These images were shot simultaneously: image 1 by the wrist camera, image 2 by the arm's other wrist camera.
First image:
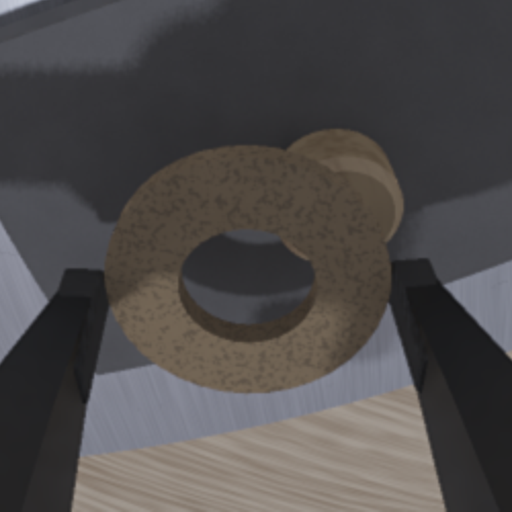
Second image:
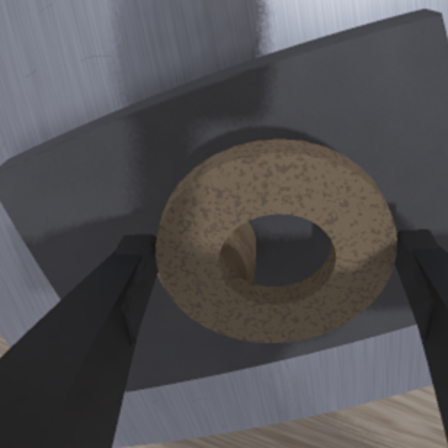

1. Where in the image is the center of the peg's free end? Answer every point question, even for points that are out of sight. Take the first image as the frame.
[341, 218]
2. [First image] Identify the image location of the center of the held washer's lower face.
[248, 271]
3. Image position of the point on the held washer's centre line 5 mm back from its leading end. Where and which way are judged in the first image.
[247, 285]
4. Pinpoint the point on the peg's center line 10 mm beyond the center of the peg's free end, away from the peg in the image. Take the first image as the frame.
[348, 249]
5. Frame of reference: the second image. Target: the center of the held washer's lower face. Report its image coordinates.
[276, 245]
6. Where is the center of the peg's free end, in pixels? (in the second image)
[203, 272]
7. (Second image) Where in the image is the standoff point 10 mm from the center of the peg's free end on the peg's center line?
[198, 297]
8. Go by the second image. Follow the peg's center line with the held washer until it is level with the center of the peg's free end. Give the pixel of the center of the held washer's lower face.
[276, 238]
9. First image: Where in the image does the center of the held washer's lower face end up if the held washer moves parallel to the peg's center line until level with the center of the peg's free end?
[247, 261]
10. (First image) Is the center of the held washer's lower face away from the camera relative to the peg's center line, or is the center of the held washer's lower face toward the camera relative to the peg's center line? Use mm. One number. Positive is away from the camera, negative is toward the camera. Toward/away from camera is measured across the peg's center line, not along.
7.3
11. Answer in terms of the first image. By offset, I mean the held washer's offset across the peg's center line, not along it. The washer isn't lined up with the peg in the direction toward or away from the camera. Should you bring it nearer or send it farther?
Nearer
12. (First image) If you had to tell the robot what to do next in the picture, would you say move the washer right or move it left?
I'd say move it right.
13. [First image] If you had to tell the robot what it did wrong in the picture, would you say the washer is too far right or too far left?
I'd say it's too far left.
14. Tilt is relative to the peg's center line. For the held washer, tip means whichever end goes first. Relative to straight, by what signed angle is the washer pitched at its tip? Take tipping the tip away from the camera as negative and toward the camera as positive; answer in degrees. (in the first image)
-6°
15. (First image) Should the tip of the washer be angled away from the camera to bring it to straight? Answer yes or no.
no
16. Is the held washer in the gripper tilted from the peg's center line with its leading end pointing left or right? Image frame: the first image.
Right
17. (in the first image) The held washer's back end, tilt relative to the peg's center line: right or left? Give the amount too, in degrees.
Left, 2°
